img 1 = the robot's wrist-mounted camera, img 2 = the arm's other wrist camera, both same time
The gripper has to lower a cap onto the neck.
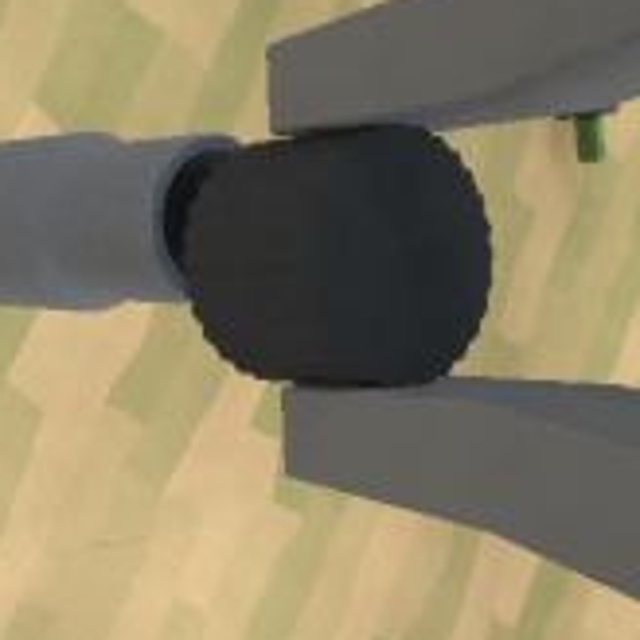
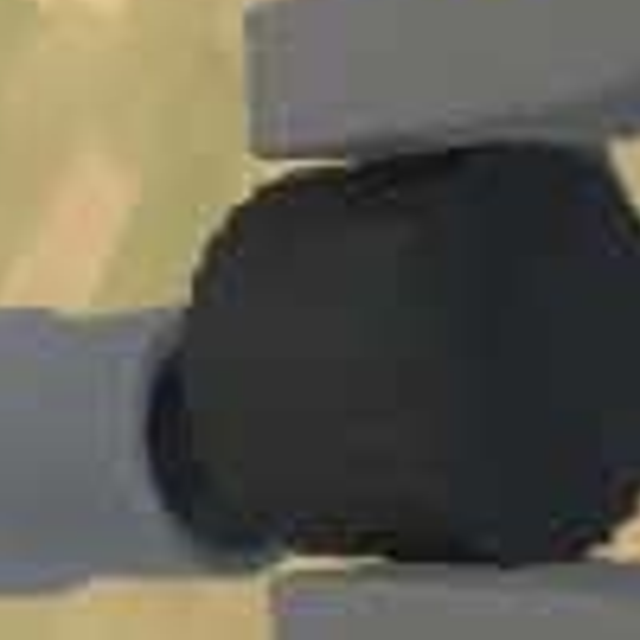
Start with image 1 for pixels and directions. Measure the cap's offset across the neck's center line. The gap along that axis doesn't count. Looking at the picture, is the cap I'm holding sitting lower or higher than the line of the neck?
lower
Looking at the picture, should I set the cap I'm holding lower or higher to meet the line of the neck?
higher
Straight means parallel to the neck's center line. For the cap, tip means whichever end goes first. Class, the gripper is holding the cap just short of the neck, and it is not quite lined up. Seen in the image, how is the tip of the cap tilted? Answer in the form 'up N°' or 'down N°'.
down 3°
